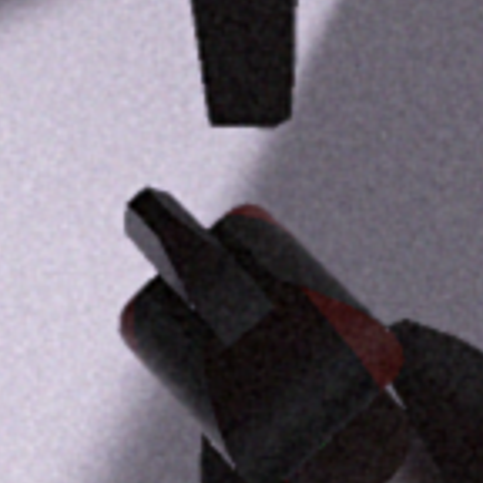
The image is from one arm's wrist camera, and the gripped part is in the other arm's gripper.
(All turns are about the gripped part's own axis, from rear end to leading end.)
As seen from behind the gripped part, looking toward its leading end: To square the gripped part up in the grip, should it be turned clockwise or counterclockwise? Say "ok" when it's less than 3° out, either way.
counterclockwise

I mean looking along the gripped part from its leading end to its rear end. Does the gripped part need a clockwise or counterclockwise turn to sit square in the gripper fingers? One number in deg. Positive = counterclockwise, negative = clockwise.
-18

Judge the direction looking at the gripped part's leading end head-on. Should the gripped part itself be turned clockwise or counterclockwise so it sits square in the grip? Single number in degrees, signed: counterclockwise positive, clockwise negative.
-18

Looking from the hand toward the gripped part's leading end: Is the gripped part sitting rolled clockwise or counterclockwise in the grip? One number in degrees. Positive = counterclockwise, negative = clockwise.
-18
